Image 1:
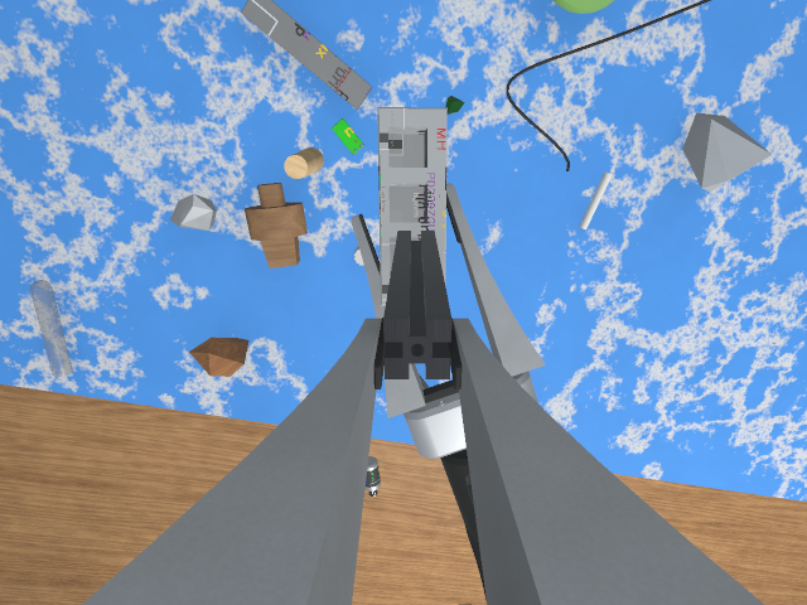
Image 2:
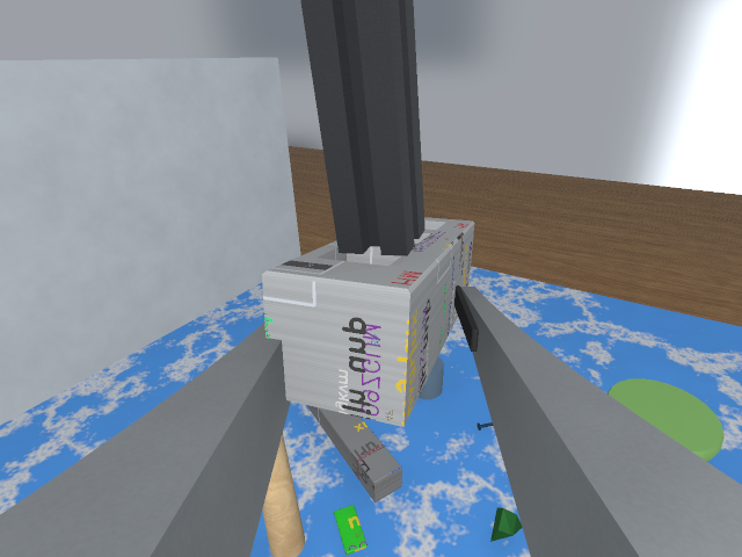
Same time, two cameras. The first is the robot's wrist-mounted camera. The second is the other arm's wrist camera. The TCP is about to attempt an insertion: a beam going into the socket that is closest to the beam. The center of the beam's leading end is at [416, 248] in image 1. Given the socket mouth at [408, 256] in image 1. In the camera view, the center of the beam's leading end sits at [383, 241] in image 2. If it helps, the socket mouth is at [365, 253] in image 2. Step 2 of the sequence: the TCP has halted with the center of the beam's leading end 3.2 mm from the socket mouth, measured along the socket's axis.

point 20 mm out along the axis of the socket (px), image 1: [410, 259]
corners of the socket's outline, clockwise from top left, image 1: [389, 237], [427, 237], [427, 275], [390, 275]
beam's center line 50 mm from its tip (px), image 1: [416, 275]
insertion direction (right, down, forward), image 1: [-0.07, -0.18, 0.98]
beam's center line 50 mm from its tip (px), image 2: [364, 46]
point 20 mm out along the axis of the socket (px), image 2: [366, 182]
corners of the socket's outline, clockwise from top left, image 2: [316, 257], [346, 243], [410, 249], [388, 265]
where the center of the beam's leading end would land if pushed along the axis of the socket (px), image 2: [383, 251]
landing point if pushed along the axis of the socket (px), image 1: [415, 248]
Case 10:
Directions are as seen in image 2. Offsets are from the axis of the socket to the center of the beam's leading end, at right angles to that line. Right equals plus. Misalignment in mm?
5.2 mm
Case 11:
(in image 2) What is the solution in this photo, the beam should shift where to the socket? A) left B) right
A
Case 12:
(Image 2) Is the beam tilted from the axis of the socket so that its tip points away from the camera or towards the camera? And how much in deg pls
away, 9°
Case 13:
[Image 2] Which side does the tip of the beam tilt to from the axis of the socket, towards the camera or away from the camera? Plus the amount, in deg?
away, 9°
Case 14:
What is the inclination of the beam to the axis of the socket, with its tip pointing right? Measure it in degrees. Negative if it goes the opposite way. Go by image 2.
7
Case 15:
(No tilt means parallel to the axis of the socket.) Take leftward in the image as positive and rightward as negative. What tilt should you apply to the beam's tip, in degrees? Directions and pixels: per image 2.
7°
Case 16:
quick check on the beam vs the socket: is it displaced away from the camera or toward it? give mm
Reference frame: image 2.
away from the camera, 2.8 mm
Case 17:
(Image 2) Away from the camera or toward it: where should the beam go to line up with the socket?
Toward it
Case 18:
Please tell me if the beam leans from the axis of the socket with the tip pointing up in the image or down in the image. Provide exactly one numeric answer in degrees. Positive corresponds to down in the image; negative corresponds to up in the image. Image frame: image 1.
-11
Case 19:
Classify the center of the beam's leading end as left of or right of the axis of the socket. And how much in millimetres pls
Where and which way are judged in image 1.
right, 3.9 mm
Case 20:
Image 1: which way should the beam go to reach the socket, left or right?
left
